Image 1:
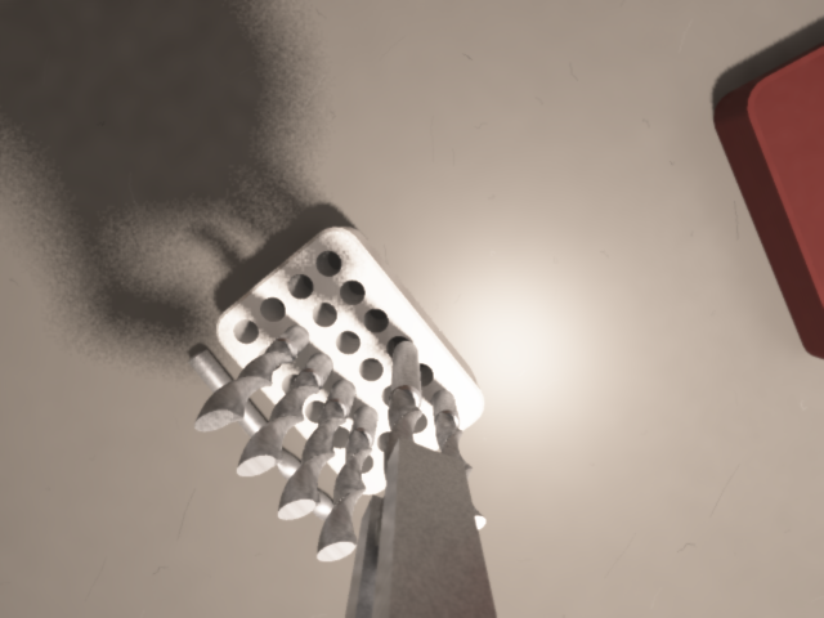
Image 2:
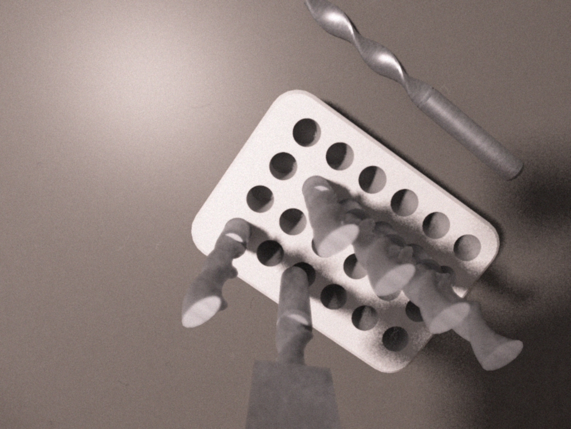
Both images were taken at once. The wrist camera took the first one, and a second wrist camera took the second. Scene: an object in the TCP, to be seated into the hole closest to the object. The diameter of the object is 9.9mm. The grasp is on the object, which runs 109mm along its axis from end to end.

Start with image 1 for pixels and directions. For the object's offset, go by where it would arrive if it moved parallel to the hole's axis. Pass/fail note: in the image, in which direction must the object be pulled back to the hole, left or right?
Left
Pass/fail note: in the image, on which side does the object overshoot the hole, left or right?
Right
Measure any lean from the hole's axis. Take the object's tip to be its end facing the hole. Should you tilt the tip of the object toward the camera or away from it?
away
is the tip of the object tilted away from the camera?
no
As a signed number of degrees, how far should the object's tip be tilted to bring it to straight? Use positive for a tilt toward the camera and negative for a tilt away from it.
-2°
